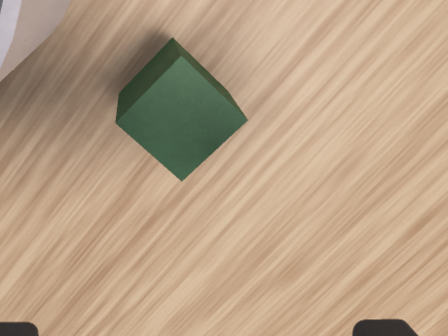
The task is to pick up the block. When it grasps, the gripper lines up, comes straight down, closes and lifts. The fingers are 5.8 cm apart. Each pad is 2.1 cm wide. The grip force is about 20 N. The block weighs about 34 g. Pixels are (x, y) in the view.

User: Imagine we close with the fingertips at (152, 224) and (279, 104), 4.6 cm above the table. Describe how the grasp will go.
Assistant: The fingers miss it, and close on air.
